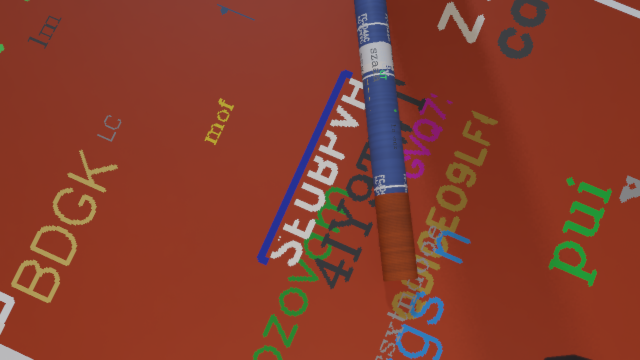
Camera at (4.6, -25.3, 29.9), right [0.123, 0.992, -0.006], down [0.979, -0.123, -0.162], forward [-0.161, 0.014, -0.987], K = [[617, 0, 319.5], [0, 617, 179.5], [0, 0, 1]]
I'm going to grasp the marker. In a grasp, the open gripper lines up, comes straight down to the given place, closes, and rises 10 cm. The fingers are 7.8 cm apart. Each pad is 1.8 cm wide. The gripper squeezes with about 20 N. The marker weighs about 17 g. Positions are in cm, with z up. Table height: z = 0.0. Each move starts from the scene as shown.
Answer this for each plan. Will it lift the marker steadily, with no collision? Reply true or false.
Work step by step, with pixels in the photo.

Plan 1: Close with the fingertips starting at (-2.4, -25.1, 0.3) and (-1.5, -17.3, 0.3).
Open fingertips: (309, 138) and (468, 136)
Their height above the table: 0.3 cm
Way in: clear.
The fingers overlap it by 1.3 cm from their tips.
Width at the pads: 1.6 cm
Once gripped, the pads press on it head-on.
Weight: about 17 g
Center of mass: (384, 134), 0.0 cm horizontally from the middle of where it's gripped
The pads can hold that.
Answer: true

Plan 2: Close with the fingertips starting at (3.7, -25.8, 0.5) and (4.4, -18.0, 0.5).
Open fingertips: (310, 263) and (475, 257)
Their height above the table: 0.5 cm
Way in: clear.
The fingers overlap it by 1.1 cm from their tips.
Width at the pads: 1.6 cm
Once gripped, the pads press on it head-on.
Weight: about 17 g
Center of mass: (384, 134), 6.1 cm horizontally from the middle of where it's gripped
The pads can hold that.
Answer: true

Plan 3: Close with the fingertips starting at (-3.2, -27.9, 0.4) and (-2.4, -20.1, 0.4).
Open fingertips: (251, 128) and (410, 125)
Their height above the table: 0.4 cm
Way in: clear.
The fingers overlap it by 1.2 cm from their tips.
Width at the pads: 1.5 cm
Once gripped, the pads press on it head-on.
Weight: about 17 g
Center of mass: (384, 134), 0.5 cm horizontally from the middle of where it's gripped
The pads can hold that.
Answer: true

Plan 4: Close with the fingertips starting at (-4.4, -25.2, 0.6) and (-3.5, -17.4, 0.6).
Open fingertips: (302, 98) and (461, 96)
Their height above the table: 0.6 cm
Way in: clear.
The fingers overlap it by 1.0 cm from their tips.
Width at the pads: 1.6 cm
Once gripped, the pads press on it head-on.
Weight: about 17 g
Center of mass: (384, 134), 1.9 cm horizontally from the middle of where it's gripped
The pads can hold that.
Answer: true

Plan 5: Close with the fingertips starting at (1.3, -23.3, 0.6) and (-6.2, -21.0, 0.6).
Open fingertips: (356, 207) and (382, 53)
Their height above the table: 0.6 cm
Way in: a finger hits the marker at (374, 27).
Answer: false

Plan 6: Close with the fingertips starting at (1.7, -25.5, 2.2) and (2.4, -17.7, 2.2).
Open fingertips: (310, 218) and (483, 212)
Their height above the table: 2.2 cm
Way in: clear.
Between the pads: nothing. They close 0.5 cm short of it.
Answer: false

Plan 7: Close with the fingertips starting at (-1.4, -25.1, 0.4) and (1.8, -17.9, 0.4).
Open fingertips: (312, 158) and (467, 204)
Their height above the table: 0.4 cm
Way in: clear.
The fingers overlap it by 1.2 cm from their tips.
Width at the pads: 2.4 cm
Once gripped, the pads press on it head-on.
Weight: about 17 g
Center of mass: (384, 134), 2.4 cm horizontally from the middle of where it's gripped
The pads can hold that.
Answer: true

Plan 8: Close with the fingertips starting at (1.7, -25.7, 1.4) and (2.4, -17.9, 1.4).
Open fingertips: (307, 220) and (475, 214)
Their height above the table: 1.4 cm
Way in: clear.
The fingers overlap it by 0.2 cm from their tips.
They meet a corner or a slope.
That's too steep for friction to hold.
Answer: false
